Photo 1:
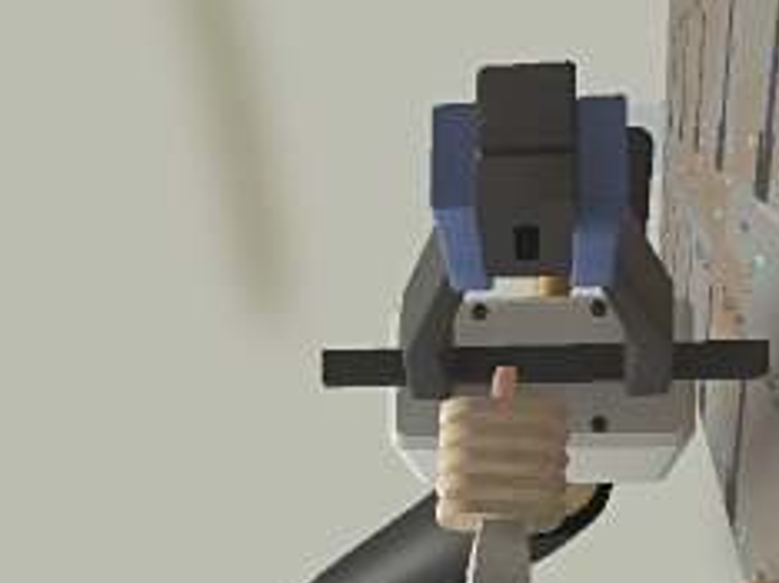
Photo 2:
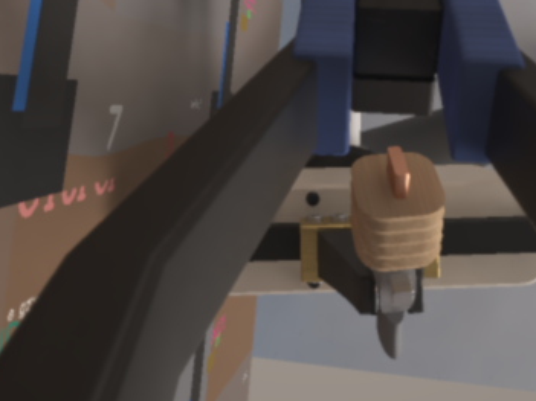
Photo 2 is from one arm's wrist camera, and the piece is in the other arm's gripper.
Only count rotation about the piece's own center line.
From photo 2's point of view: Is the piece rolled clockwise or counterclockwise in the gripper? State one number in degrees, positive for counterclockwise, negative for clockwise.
4
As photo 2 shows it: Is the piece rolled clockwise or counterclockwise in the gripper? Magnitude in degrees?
Counterclockwise, 4°
